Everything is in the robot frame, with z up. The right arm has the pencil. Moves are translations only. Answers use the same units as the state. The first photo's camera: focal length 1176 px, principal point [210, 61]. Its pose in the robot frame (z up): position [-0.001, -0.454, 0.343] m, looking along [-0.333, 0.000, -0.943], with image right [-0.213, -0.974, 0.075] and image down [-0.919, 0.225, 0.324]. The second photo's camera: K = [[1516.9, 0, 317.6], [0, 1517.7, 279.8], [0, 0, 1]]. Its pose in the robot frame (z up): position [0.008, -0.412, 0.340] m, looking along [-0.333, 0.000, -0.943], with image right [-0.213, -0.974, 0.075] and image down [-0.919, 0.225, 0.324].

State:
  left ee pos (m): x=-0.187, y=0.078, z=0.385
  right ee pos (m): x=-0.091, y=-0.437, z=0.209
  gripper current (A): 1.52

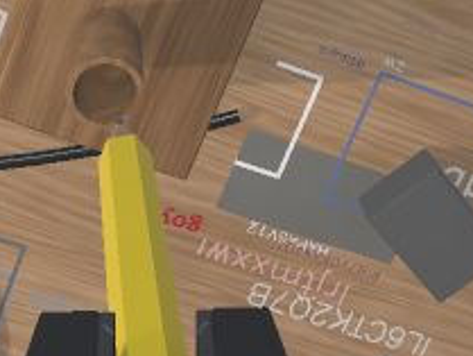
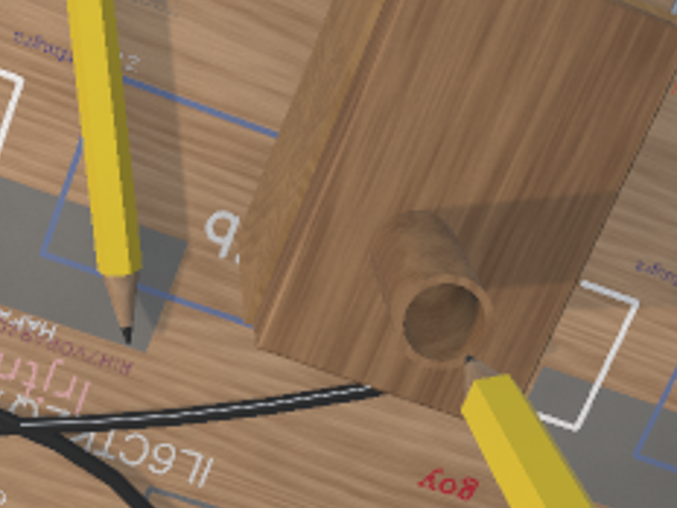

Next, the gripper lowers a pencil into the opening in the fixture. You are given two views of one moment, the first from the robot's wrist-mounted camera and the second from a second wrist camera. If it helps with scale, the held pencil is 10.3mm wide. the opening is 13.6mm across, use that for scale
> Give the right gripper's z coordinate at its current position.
0.209 m

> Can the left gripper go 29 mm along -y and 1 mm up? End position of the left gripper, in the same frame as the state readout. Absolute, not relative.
x=-0.187, y=0.049, z=0.386

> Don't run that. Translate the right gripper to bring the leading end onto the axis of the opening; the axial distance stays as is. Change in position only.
x=0.004, y=0.002, z=0.000
